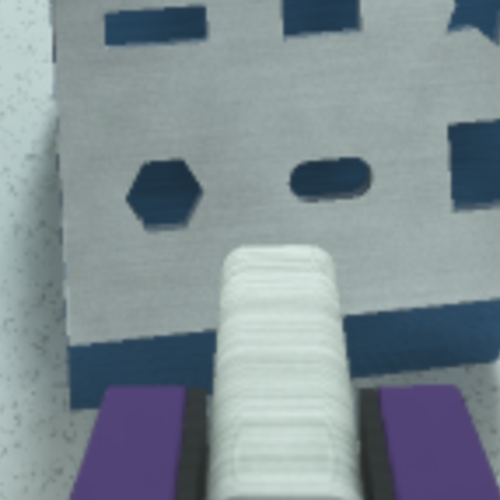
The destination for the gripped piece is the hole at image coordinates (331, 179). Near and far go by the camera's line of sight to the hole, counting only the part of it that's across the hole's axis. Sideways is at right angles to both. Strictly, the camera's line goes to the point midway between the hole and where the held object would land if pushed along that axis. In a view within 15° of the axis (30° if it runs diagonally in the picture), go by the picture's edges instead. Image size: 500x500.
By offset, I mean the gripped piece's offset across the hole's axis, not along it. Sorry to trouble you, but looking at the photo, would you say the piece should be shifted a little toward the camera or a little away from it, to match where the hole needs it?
away
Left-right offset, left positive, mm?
13.8 mm
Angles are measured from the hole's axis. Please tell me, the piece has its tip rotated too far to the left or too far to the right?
Too far to the right.
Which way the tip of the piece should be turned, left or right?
It should be turned to the left.
